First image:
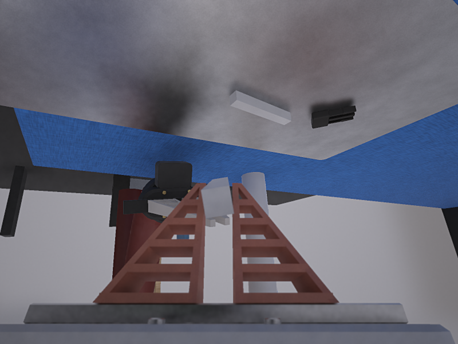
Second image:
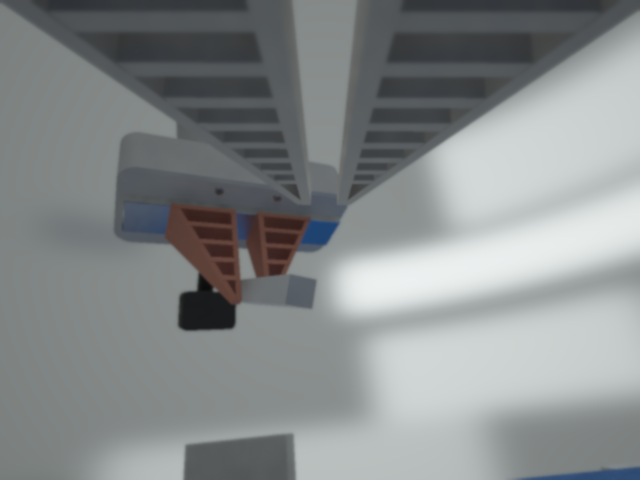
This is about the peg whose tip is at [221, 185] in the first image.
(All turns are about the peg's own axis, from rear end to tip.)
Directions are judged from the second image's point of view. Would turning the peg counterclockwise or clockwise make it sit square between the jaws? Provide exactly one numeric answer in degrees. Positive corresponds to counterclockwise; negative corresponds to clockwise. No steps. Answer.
+9
